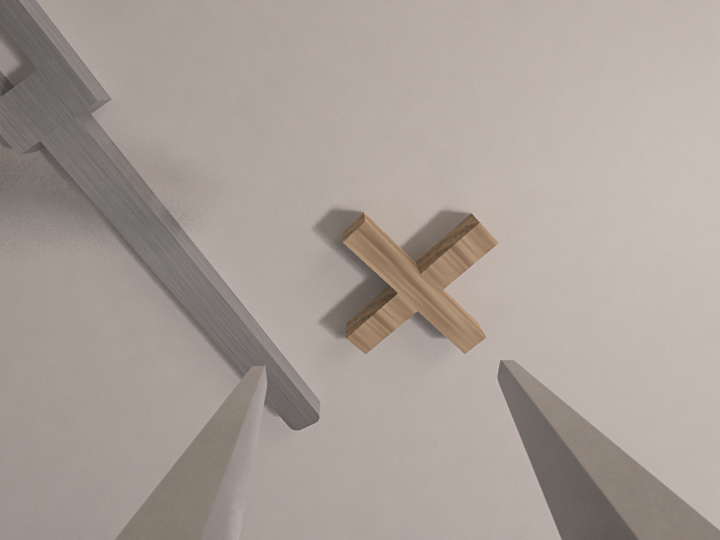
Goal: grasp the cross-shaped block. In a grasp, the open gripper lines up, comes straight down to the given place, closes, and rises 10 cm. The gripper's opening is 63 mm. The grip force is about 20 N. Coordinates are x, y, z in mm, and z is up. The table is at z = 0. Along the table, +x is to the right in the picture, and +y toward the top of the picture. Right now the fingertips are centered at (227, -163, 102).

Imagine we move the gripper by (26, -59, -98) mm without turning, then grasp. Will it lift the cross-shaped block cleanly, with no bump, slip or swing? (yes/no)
no

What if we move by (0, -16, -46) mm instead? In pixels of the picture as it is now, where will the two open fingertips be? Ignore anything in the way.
(289, 330) and (453, 327)

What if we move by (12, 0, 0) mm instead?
(309, 373) and (540, 367)

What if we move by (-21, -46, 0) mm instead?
(213, 494) and (414, 487)

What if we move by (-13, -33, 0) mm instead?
(234, 464) and (443, 458)
